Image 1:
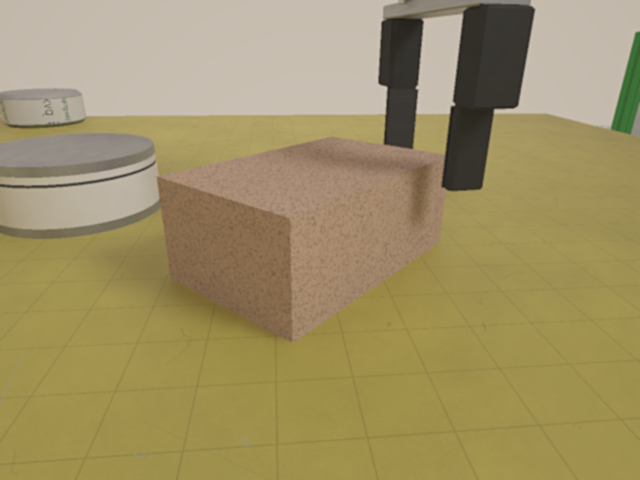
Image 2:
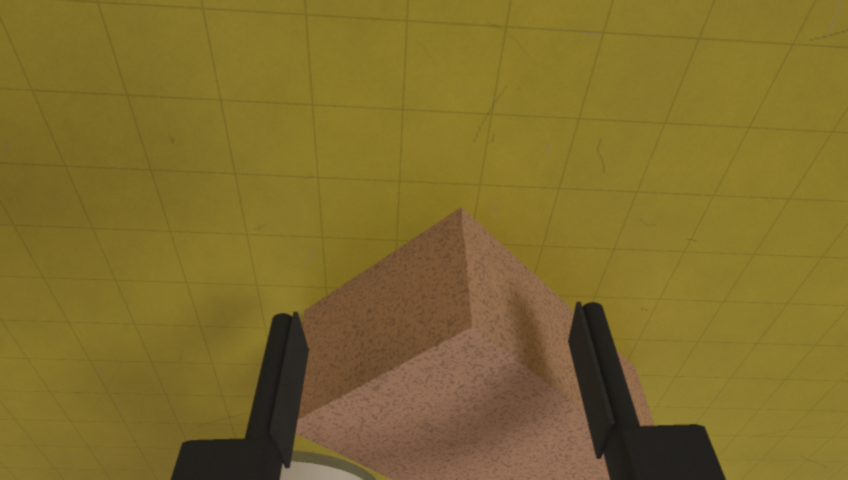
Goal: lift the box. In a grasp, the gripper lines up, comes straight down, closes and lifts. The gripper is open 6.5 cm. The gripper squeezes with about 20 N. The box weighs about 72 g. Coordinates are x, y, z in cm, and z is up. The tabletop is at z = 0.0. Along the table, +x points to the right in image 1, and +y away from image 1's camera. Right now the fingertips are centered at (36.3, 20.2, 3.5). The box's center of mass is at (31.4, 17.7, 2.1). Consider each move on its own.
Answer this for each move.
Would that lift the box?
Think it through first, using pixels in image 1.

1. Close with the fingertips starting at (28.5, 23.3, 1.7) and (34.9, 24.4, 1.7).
Open fingertips: (264, 184) and (380, 179)
Their height above the table: 1.7 cm
Way in: clear.
The fingers overlap it by 2.5 cm from their tips.
They meet a corner or a slope.
That's too steep for friction to hold.
Answer: No.

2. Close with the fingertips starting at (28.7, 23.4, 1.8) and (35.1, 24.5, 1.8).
Open fingertips: (268, 182) and (384, 177)
Their height above the table: 1.8 cm
Way in: clear.
The fingers overlap it by 2.4 cm from their tips.
They meet a corner or a slope.
That's too steep for friction to hold.
Answer: No.
